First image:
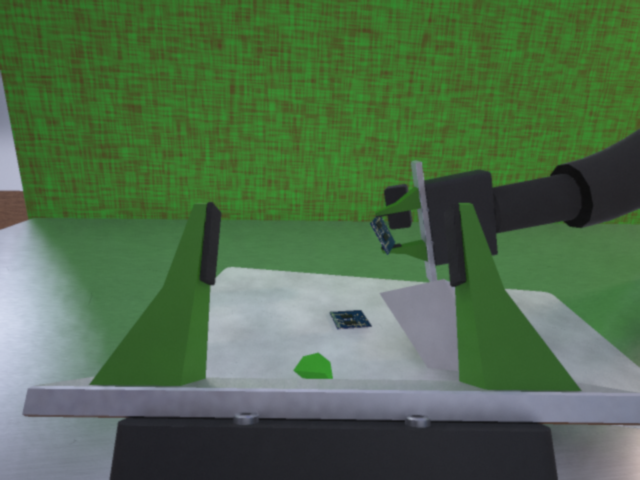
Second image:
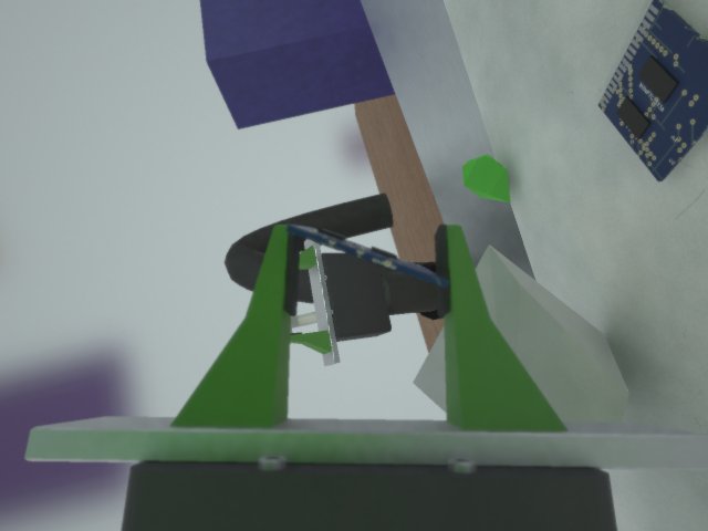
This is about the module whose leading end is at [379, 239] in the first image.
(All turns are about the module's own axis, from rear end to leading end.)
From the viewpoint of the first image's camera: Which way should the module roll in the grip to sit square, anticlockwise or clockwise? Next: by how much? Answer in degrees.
Clockwise, 19°
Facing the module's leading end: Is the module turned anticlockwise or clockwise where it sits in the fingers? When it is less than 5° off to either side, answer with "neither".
Anticlockwise
